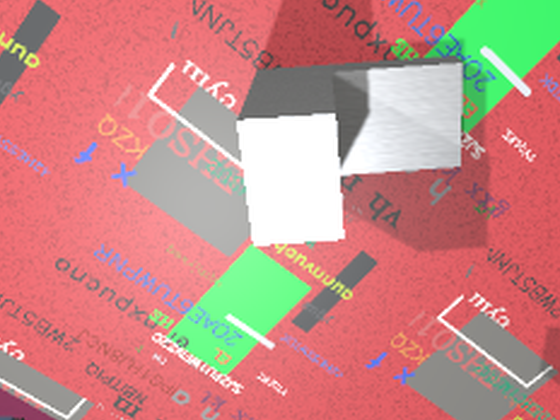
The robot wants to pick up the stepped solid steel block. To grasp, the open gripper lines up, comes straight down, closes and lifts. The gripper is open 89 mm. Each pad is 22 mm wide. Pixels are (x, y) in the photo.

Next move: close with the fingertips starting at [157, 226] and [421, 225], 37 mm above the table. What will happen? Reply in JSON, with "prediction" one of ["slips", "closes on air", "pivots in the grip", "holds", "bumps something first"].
{"prediction": "holds"}
